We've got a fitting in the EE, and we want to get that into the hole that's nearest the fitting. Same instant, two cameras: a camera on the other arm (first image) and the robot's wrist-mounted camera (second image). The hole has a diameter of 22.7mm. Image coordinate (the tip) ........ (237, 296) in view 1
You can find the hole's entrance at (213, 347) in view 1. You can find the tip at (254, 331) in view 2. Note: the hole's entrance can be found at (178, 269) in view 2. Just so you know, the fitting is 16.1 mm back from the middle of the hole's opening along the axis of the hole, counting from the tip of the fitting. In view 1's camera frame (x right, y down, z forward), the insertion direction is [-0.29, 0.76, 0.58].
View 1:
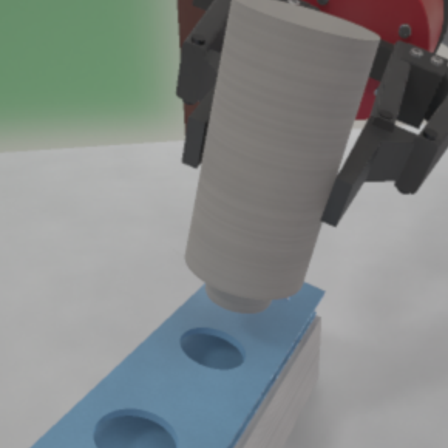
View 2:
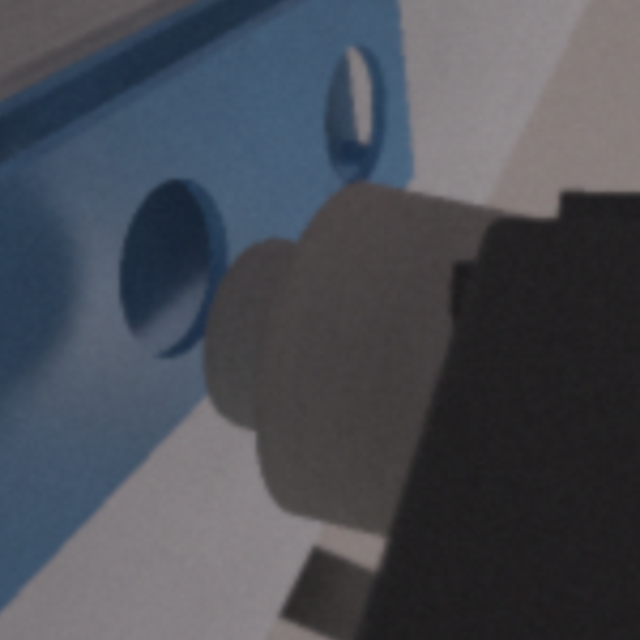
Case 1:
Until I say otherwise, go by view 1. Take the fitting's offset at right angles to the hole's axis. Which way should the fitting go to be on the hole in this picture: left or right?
left

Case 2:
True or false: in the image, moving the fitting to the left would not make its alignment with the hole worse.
True

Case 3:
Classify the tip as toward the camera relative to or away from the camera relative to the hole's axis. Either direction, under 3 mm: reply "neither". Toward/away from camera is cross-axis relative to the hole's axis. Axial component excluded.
Away

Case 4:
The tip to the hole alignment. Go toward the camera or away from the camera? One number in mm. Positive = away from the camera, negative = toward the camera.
-9.8
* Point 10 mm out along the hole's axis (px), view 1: (221, 323)
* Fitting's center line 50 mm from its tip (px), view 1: (274, 146)
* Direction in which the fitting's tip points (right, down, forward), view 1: [-0.23, 0.78, 0.58]
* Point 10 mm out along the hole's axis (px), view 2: (251, 282)
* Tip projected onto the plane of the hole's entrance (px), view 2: (129, 309)
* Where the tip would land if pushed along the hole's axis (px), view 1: (225, 334)

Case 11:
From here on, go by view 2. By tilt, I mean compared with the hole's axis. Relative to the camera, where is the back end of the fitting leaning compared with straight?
Away from the camera
